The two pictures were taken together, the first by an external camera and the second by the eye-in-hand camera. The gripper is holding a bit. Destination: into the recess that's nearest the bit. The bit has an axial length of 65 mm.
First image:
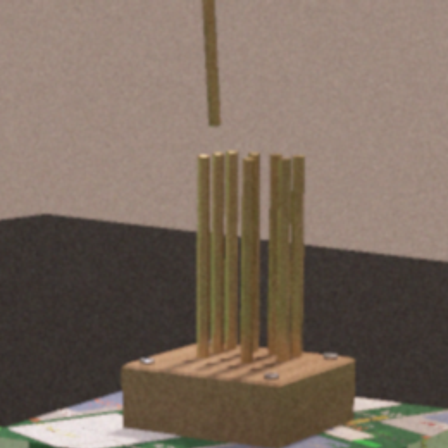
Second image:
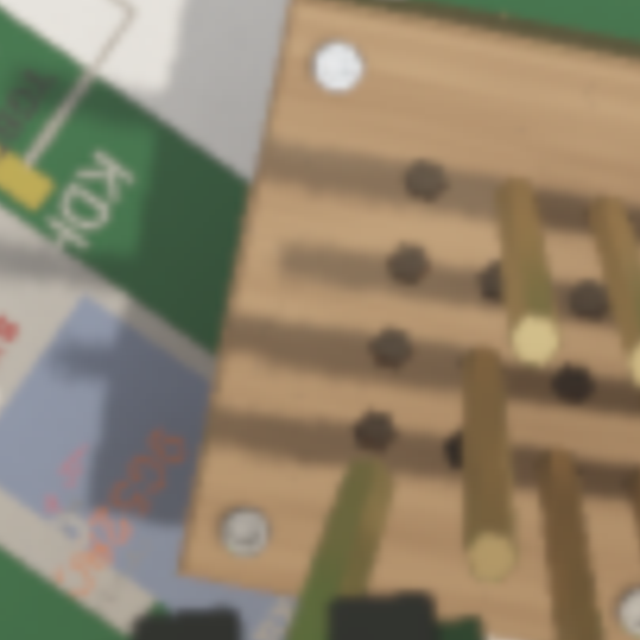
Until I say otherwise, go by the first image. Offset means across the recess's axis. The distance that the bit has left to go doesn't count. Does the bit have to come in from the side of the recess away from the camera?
No
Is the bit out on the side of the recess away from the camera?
No
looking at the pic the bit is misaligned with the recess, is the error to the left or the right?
to the right
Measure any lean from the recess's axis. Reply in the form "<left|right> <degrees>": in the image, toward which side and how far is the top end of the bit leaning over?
left 3.2
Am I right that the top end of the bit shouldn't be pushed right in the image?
No
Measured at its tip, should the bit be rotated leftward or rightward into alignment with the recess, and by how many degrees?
Leftward, 3.2°
